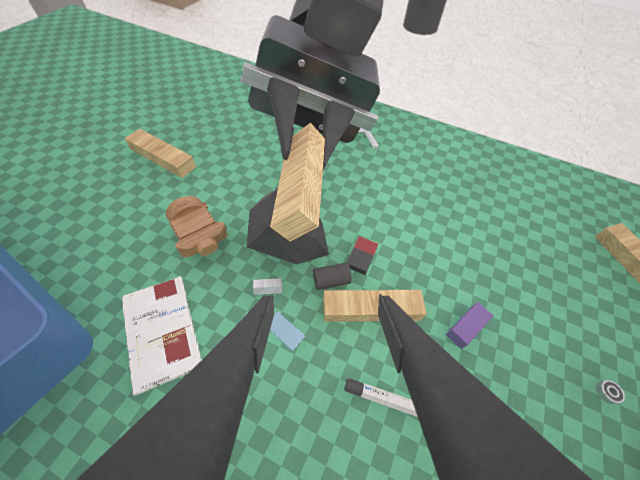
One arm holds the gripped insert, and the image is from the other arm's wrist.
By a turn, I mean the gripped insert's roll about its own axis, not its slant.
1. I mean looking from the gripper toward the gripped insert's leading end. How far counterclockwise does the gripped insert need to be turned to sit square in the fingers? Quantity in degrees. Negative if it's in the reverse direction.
-29

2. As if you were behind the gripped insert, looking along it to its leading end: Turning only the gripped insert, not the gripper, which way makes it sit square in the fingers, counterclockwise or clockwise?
Clockwise

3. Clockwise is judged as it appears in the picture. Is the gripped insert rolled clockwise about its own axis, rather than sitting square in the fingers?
Yes
